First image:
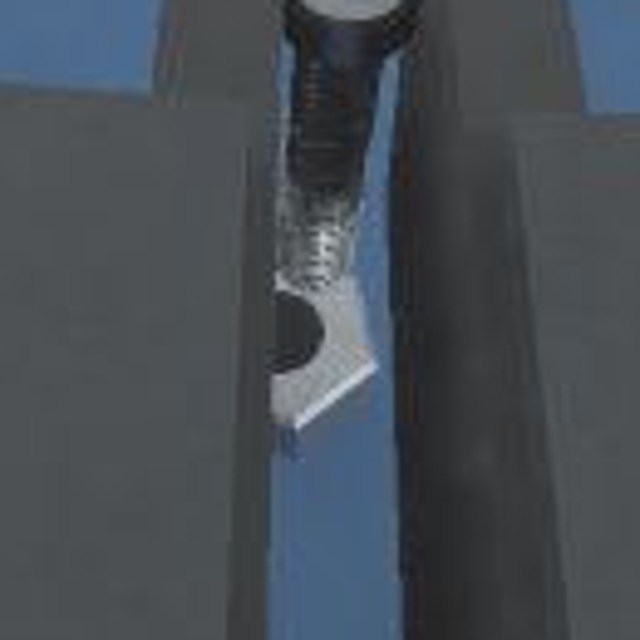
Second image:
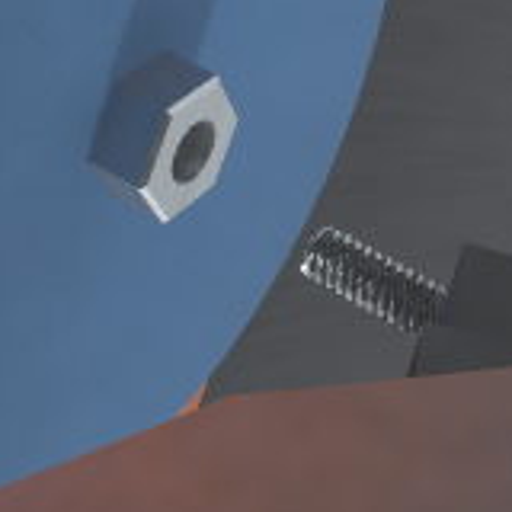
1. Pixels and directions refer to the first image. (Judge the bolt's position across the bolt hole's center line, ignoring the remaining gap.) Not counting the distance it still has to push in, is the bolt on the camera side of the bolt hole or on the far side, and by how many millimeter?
On the camera side, 1.2 mm.

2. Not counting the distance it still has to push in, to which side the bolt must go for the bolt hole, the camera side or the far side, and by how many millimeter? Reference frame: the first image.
To the far side, 1.2 mm.

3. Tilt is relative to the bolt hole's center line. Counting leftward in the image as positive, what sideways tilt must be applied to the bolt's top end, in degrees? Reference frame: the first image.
2°

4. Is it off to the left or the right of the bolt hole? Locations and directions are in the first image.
right
